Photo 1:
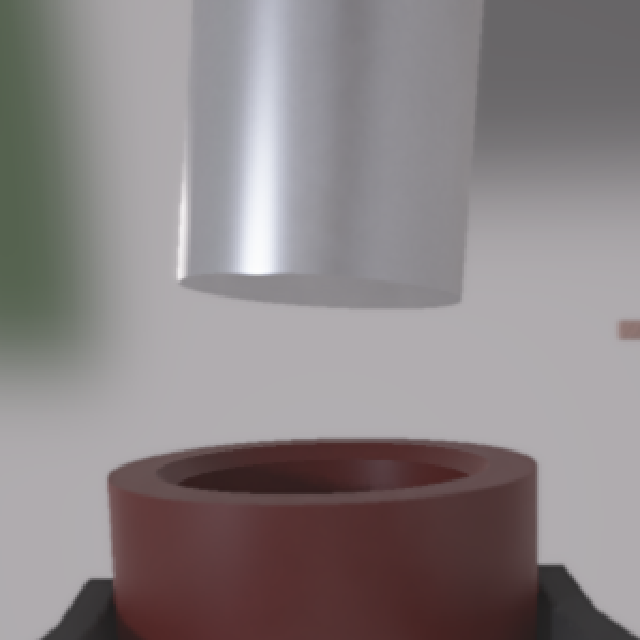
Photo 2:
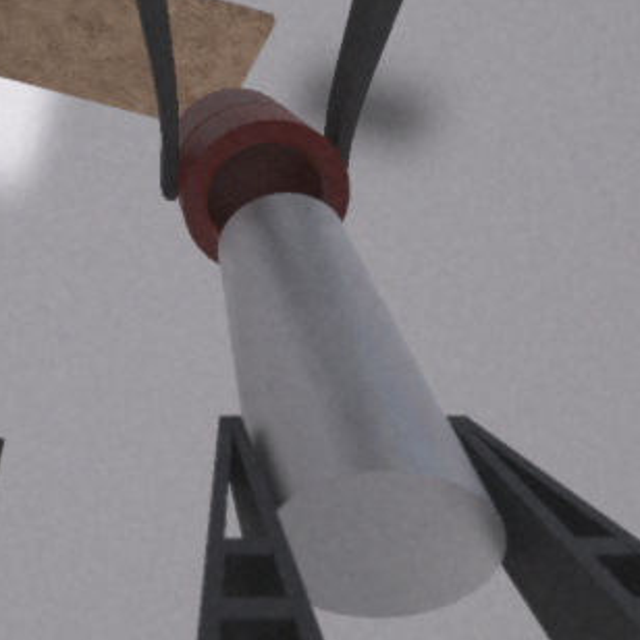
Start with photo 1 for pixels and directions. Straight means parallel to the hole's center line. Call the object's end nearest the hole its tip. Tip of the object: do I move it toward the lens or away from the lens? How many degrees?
Away from the lens, 7°
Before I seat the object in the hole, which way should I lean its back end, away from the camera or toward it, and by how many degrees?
Toward the camera, by 7 degrees.
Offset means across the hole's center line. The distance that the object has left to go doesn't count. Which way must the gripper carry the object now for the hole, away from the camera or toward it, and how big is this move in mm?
Toward the camera, 6 mm.
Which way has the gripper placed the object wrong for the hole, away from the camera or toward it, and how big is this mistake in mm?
Away from the camera, 6 mm.
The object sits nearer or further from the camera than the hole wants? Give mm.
Further, 6 mm.
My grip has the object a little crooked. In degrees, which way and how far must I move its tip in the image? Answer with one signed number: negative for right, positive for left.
-5°
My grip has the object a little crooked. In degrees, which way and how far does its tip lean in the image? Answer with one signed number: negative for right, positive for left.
5°
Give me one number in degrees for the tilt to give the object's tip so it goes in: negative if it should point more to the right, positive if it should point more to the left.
-5°
